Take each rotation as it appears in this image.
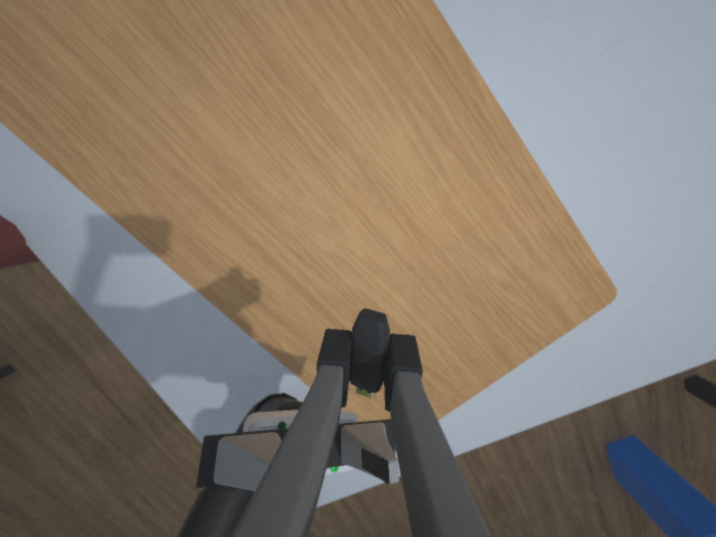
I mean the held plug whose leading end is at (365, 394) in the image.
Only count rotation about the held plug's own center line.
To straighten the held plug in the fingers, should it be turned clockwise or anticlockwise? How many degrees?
21° anticlockwise
